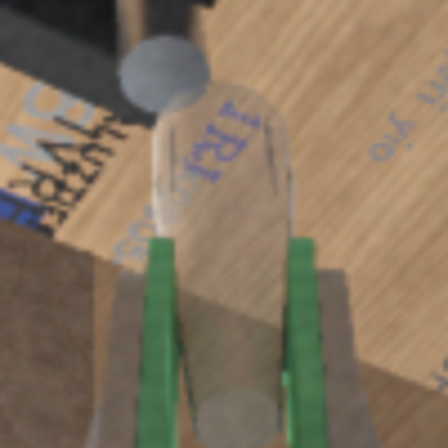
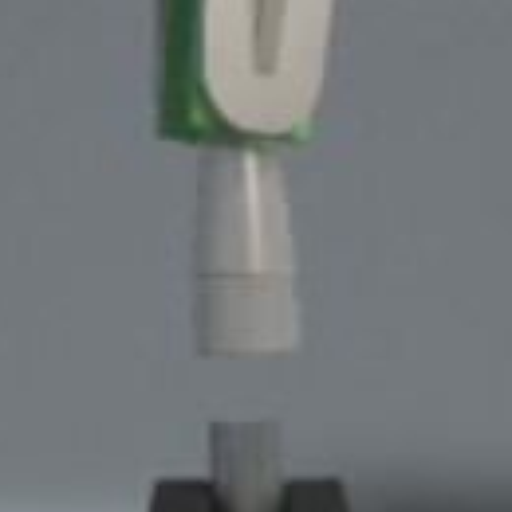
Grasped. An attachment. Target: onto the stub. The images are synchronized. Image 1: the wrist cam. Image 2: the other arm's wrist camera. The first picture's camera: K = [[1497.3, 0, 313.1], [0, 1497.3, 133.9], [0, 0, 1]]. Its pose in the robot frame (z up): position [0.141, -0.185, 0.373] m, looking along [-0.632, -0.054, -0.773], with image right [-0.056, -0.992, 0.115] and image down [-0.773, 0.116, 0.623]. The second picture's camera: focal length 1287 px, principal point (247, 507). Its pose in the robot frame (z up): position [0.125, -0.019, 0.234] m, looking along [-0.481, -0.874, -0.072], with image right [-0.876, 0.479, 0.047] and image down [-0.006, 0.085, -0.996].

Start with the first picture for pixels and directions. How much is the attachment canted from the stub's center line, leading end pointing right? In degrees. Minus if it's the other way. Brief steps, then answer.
Leading end at (220, 139)
30 mm back along its center line: (231, 312)
If it were straight, that would be at (245, 315)
The difference has a component of 13.4 px left
At about 10.57 px/mm, that's 13.4 / 10.57 = 1.3 mm
Its tail end leans asin(1.3 / 30) = 2° that way, so its leading end points right
Final answer: 2

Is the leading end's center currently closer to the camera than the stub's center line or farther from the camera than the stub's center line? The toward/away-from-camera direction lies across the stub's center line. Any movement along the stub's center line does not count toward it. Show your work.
The first picture: leading end at (220, 139), stub at (165, 75)
The second picture: leading end at (245, 353), stub at (245, 418)
Let g be the gap along the axis, d the offset away from the first picture's camera, and s the offset to the right in the first picture
s ≈ 5.4 mm
In the first picture it looks 7.6 mm out along the axis: 0.53 g + 0.85 d - 0.03 s = 7.6
In the second picture it looks 9.5 mm out along the axis: 1.0 g + 0.01 d + 0.02 s = 9.5
Solving: g = 9.4 mm, d = 3.3 mm
Final answer: farther

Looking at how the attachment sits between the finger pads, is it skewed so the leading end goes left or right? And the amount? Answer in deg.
left, 2°

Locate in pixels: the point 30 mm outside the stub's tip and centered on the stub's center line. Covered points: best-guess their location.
(179, 235)

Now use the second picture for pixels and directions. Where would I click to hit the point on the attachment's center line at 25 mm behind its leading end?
(240, 176)

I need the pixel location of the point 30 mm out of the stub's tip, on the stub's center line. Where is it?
(237, 202)

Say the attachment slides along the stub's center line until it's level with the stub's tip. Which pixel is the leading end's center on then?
(247, 417)

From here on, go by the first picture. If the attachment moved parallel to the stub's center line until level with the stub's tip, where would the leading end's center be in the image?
(214, 94)
